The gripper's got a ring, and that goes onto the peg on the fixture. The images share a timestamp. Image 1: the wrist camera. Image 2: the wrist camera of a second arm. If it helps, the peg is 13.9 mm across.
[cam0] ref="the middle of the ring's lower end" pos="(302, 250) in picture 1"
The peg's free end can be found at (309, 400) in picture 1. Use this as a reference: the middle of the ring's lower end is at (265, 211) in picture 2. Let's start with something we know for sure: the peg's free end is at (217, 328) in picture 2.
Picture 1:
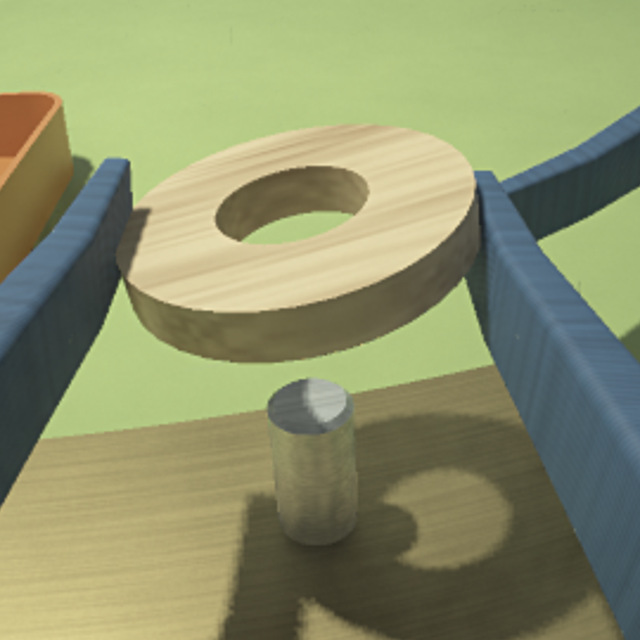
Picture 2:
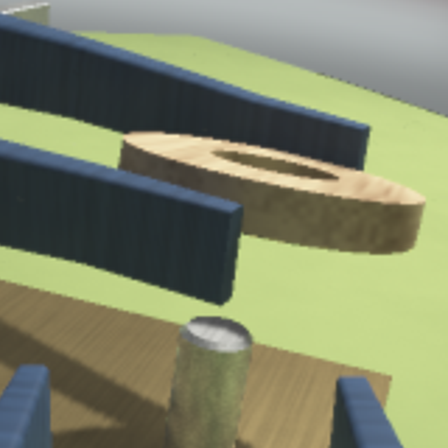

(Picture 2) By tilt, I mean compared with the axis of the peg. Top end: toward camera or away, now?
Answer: away
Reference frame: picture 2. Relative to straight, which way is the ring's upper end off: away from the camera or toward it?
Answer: Its upper end is off away from the camera.
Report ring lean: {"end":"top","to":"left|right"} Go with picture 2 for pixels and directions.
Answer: {"end":"top","to":"right"}
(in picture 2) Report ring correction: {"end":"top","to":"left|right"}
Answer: {"end":"top","to":"left"}
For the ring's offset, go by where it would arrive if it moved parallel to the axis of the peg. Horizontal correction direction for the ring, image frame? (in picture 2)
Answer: left
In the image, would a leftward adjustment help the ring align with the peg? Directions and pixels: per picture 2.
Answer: Yes
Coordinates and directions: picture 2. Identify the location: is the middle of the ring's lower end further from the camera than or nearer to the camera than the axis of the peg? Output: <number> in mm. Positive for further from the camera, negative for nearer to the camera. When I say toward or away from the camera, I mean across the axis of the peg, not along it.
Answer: -2.4
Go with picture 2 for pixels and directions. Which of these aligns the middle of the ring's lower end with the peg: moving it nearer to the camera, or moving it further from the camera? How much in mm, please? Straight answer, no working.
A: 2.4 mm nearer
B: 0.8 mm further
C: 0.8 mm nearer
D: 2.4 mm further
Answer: D
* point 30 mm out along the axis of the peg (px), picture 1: (298, 238)
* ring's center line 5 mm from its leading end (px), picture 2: (271, 183)
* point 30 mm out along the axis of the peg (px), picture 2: (242, 173)
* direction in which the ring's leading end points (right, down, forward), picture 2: [-0.19, 0.95, 0.26]
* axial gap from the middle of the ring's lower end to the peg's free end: 24.7 mm
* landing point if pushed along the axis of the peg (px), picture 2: (244, 338)
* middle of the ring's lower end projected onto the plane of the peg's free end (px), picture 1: (311, 378)
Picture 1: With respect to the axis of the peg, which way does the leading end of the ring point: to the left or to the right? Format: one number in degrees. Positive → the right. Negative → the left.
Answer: +8
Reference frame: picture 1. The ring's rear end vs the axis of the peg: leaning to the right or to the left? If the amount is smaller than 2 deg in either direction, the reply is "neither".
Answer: left
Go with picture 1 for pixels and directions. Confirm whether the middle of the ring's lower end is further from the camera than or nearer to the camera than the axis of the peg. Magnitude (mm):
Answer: 5.6 mm further
